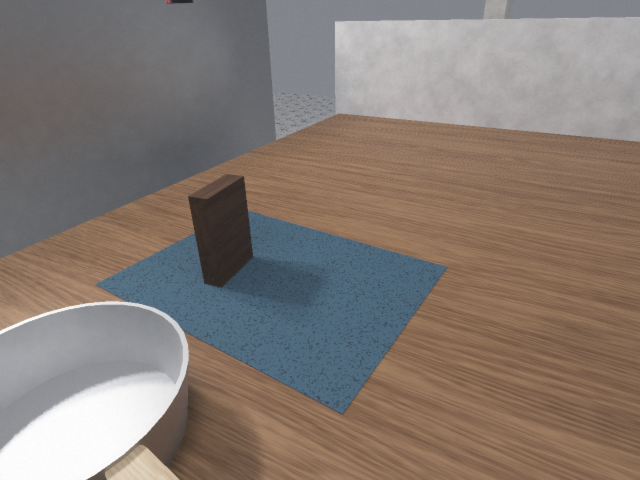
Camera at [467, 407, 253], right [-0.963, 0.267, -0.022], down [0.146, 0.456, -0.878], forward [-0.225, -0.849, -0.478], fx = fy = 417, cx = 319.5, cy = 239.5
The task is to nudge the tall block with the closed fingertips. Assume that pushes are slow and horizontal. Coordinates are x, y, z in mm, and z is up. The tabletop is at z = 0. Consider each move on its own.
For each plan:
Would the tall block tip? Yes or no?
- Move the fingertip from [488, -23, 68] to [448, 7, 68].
Yes
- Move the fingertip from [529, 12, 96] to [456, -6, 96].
Yes
